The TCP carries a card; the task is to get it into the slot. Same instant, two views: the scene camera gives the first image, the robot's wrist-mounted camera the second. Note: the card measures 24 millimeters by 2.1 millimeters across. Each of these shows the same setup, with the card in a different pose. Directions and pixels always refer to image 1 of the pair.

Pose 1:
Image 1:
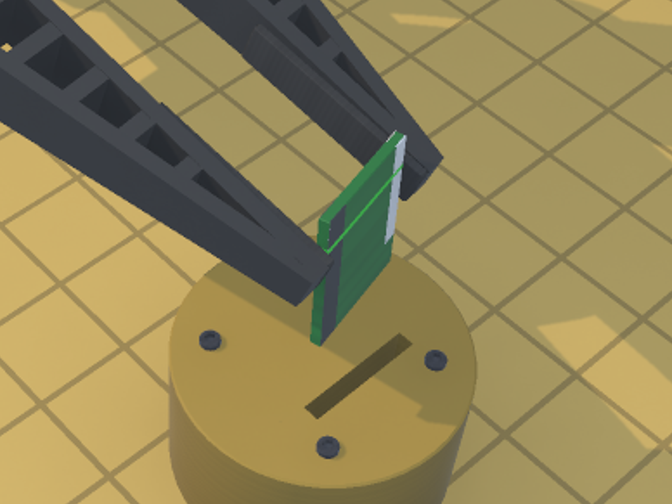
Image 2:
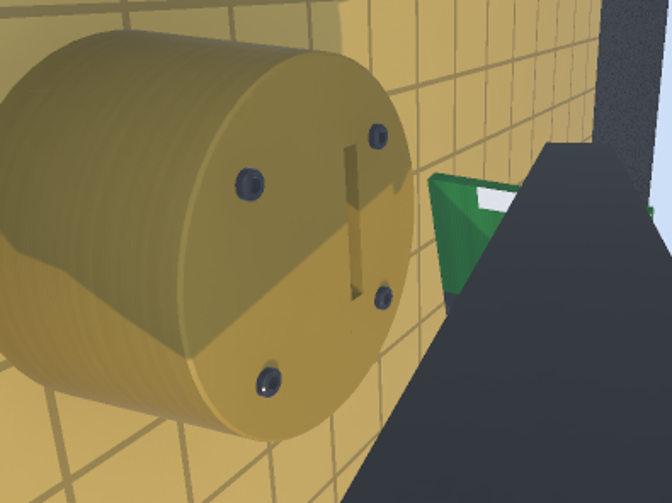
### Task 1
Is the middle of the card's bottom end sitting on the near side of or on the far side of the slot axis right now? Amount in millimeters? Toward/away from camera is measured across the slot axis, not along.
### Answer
3 mm to the far side
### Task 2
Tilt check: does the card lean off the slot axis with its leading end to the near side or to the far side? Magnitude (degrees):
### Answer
2 degrees to the near side
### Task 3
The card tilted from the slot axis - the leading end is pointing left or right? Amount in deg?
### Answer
2 degrees right
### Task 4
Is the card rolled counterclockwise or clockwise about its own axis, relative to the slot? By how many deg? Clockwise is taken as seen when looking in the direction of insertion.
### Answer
13 degrees counterclockwise

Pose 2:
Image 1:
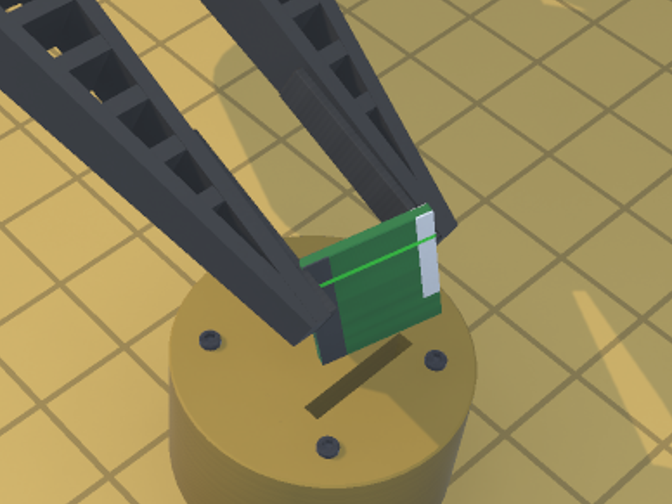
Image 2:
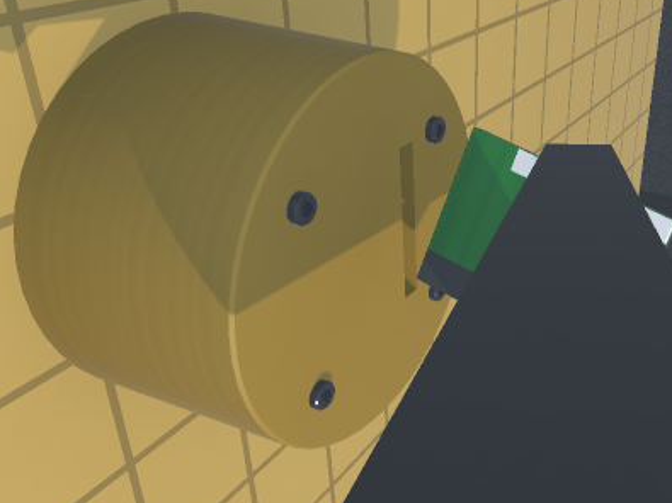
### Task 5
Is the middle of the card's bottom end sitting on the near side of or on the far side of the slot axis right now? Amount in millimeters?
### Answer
5 mm to the far side
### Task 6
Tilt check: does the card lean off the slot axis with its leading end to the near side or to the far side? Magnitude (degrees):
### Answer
6 degrees to the far side
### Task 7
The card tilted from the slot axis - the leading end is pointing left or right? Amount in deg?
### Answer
10 degrees right
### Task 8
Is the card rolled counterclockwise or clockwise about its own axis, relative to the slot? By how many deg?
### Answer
21 degrees clockwise
